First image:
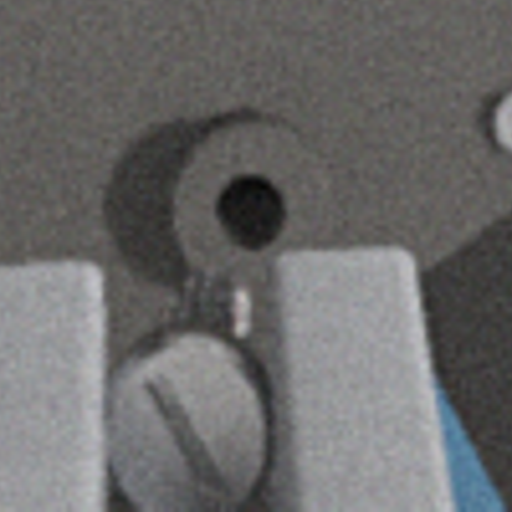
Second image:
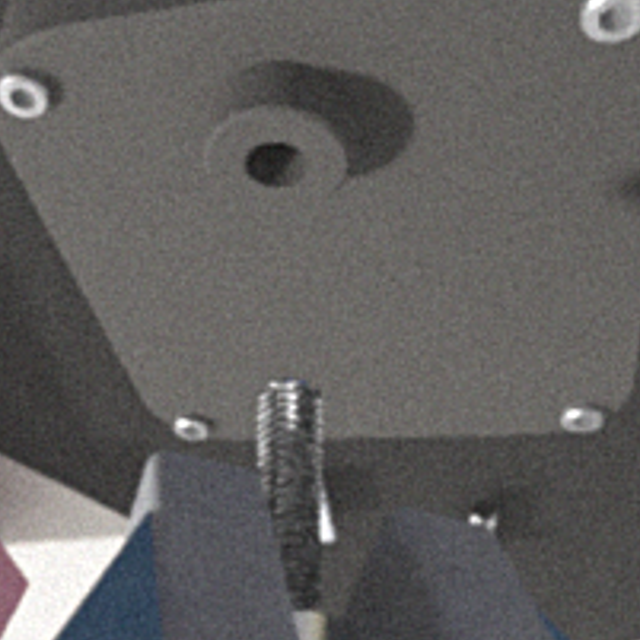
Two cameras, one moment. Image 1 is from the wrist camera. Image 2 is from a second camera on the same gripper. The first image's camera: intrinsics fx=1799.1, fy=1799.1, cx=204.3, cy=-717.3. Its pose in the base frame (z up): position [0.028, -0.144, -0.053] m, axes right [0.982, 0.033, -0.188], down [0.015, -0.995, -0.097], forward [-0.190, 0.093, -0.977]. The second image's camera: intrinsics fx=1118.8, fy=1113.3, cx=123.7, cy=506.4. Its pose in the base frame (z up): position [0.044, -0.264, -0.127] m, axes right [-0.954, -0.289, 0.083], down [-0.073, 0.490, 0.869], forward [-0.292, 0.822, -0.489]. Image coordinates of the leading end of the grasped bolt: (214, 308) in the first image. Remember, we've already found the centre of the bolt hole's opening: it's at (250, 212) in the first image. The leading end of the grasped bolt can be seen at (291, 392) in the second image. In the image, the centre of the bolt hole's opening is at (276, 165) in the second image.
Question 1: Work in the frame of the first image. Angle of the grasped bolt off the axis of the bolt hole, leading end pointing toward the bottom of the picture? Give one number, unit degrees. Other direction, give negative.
+1

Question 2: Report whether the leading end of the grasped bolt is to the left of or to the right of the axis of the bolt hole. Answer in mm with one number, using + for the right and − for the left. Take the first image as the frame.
-3.4

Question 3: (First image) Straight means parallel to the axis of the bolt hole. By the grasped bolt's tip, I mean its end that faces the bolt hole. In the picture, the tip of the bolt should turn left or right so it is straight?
left

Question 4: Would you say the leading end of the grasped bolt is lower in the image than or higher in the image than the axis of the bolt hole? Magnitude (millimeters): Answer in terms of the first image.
lower, 0.3 mm

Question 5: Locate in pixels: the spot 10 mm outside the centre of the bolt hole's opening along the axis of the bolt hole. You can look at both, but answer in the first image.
(256, 249)

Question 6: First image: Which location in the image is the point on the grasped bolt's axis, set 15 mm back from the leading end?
(196, 385)

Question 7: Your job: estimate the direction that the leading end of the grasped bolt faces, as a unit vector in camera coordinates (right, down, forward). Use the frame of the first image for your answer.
[0.07, 0.25, 0.96]

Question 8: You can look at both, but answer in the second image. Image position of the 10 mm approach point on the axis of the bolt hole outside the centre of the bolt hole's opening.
(264, 258)

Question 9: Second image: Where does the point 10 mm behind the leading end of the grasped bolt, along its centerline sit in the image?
(289, 510)

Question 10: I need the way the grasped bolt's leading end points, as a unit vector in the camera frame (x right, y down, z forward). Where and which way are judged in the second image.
[0.07, -0.92, 0.38]

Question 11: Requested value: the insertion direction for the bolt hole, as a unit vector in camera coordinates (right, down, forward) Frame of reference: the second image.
[0.15, -0.90, 0.42]

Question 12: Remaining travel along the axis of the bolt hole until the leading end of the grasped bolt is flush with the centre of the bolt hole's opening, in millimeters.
22.3 mm

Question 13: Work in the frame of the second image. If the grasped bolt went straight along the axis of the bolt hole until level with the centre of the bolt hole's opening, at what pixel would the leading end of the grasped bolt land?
(314, 174)

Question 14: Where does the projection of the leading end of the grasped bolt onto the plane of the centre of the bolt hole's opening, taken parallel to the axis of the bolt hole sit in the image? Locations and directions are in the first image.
(206, 216)
